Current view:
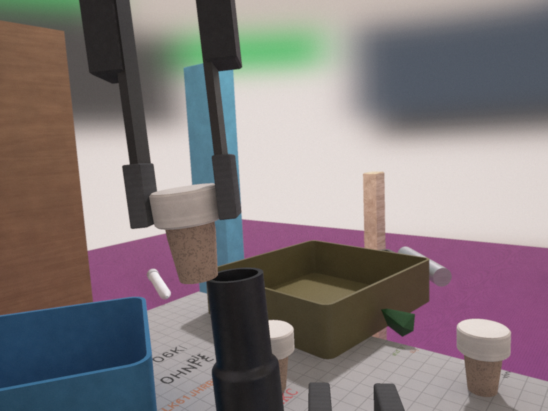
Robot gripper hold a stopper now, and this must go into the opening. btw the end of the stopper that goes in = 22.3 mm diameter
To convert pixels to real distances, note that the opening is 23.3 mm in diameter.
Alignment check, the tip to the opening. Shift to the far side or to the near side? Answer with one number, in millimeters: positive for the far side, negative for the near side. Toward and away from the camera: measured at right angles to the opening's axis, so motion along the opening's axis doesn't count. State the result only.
6.6
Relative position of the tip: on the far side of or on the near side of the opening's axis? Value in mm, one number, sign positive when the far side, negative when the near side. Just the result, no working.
-6.6
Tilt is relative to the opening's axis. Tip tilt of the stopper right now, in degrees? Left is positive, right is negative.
-2°
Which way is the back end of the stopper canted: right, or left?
It's canted left.
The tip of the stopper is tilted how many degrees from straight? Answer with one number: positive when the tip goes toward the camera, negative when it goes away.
-3°
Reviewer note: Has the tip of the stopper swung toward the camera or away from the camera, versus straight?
The tip has swung 3° away from the camera.
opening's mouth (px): (234, 274)
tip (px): (198, 277)
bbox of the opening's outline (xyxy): [211, 268, 258, 281]
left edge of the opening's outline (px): (210, 278)
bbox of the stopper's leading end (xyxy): [179, 271, 217, 284]
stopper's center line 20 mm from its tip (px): (191, 236)
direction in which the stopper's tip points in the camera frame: [0.13, 0.98, 0.15]
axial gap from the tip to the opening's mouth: 2.7 mm
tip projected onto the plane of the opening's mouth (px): (199, 283)
